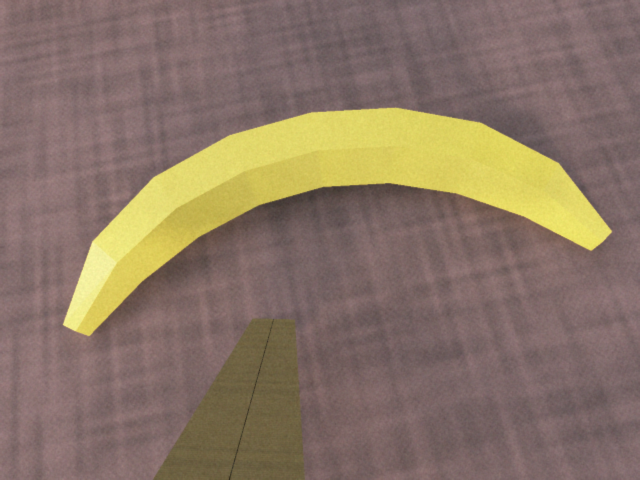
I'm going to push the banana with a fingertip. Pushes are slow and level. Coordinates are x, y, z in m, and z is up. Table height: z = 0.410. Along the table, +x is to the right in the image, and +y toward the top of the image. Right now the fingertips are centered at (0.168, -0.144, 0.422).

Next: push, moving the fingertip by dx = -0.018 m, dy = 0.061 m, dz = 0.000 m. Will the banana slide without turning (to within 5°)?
No.

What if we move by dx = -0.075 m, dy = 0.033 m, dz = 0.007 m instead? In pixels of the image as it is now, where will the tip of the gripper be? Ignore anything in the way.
(23, 223)
